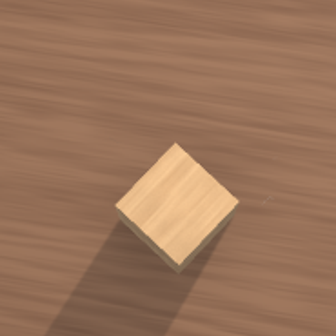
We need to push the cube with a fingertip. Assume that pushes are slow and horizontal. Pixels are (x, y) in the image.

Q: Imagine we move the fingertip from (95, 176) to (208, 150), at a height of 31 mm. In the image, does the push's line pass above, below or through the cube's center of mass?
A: Above it

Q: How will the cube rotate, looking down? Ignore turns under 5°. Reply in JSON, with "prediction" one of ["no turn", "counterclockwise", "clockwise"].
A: {"prediction": "clockwise"}
